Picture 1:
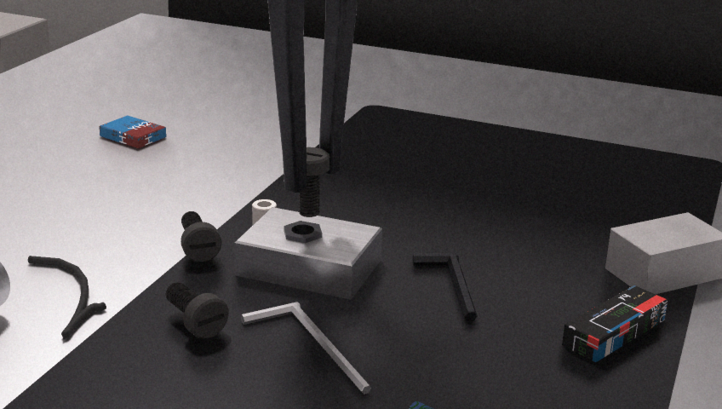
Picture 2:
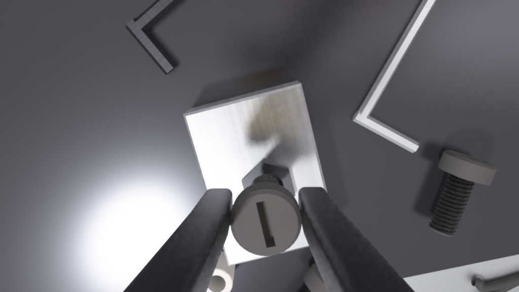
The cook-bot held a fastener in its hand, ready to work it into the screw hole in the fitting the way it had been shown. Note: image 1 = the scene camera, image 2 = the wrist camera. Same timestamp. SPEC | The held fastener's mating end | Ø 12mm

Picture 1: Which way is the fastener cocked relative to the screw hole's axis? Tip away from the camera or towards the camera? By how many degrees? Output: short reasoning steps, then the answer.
If it were straight, the fastener would be seen about 65° from end-on
It's seen about 65° from end-on
Its tail end leans 65 - 65 = 0°
=> 0°
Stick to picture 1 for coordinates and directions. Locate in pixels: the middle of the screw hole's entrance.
(302, 229)
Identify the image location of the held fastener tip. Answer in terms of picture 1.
(309, 213)
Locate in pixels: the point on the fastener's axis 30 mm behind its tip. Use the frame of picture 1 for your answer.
(309, 164)
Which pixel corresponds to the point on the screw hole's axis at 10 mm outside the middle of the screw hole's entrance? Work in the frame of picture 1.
(303, 213)
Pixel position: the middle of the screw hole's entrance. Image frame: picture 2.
(268, 188)
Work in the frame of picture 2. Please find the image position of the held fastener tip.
(265, 188)
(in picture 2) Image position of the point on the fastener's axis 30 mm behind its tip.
(265, 217)
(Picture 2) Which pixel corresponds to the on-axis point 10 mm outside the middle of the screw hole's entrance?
(268, 195)
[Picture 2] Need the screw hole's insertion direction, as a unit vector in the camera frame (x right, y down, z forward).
[0.01, -0.20, 0.98]
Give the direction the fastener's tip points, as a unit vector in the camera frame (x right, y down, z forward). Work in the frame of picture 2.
[0.01, -0.21, 0.98]
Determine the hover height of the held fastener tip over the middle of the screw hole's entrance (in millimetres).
10.8 mm
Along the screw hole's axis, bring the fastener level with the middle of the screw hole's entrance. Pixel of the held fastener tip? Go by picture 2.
(264, 180)
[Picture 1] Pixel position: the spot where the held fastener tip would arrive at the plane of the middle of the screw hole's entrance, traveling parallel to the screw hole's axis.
(309, 230)
